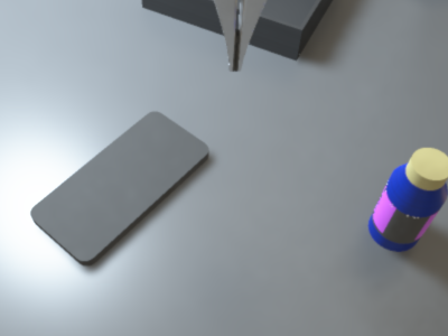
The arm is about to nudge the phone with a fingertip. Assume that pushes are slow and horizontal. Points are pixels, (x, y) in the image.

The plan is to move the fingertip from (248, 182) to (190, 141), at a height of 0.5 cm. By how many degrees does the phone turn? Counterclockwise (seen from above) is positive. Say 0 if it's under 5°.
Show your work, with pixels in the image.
In the image, it goes mostly left.
The center of mass is at (123, 182).
The push's line passes above the center of mass.
Pushing left, above the center of mass, turns it counterclockwise.
Answer: 13
